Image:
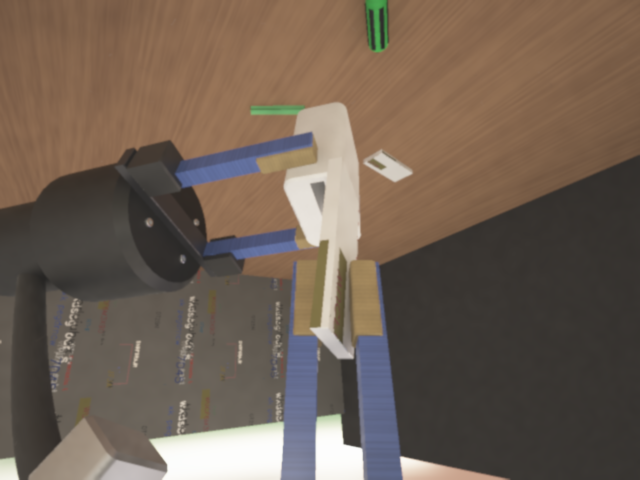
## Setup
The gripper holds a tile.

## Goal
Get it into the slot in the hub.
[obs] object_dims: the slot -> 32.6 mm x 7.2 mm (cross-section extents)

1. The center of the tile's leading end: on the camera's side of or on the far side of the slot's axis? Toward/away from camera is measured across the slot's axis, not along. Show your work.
Tip at (344, 182), slot at (325, 206)
Gap along the axis ≈ 1.7 mm
Pushed straight in, it lands at (344, 180)
Its miss has a component of 26.5 px towards the camera
Scale that way ≈ 1.5 px/mm
Offset = 26.5 / 1.5 = 17.7 mm
Final answer: Camera's side

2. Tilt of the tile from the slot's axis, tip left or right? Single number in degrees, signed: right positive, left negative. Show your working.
Tip at (344, 182)
50 mm back along its center line: (338, 275)
If it were straight, that would be at (343, 269)
The difference has a component of 4.7 px left
At about 2.62 px/mm, that's 4.7 / 2.62 = 1.8 mm
Its rear end leans asin(1.8 / 50) = 2° that way, so its tip points right
Final answer: 2

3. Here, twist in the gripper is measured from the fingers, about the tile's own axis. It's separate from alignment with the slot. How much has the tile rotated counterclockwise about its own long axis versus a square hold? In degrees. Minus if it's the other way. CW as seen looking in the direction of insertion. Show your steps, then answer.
Across its tip, its midline runs from (338, 183) to (351, 181)
Square in the fingers, that would run from (338, 182) to (351, 183)
So it's rolled about 19° counterclockwise
Final answer: 19

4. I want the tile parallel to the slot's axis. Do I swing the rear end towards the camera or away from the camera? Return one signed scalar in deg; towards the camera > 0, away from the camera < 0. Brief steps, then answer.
If it were straight, the tile would be seen about 40° from end-on
It's seen about 46° from end-on
Its rear end leans 46 - 40 = 6° away from the camera, so its tip points towards the camera
Final answer: 6
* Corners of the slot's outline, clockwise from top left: (309, 183), (323, 180), (338, 226), (326, 227)
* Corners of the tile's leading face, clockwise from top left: (328, 159), (342, 156), (359, 203), (347, 204)
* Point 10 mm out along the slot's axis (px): (324, 220)
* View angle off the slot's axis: 44 degrees
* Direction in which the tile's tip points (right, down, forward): [0.09, -0.81, 0.58]
